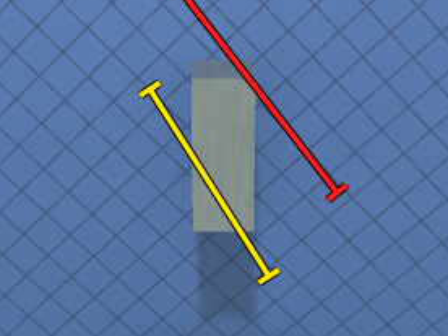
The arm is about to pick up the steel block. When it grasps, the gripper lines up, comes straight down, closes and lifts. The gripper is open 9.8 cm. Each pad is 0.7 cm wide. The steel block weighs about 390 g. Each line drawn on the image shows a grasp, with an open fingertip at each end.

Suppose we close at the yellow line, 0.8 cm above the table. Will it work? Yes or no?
No
